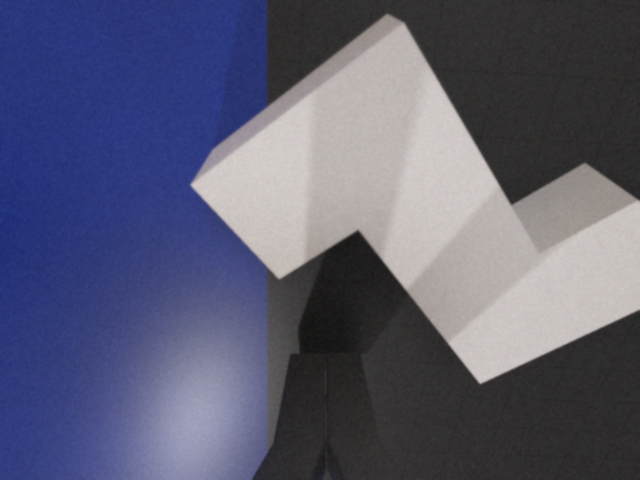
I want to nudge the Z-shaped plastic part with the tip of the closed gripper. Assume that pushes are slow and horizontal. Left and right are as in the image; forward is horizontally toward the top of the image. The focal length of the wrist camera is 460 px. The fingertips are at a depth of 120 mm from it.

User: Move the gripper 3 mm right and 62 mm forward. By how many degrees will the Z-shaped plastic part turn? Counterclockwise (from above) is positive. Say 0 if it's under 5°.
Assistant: -29

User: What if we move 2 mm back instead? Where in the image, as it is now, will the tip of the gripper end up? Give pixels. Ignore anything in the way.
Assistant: (324, 374)

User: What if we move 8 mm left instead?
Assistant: (293, 367)

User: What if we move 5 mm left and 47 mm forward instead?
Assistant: (301, 206)

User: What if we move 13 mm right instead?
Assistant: (373, 368)
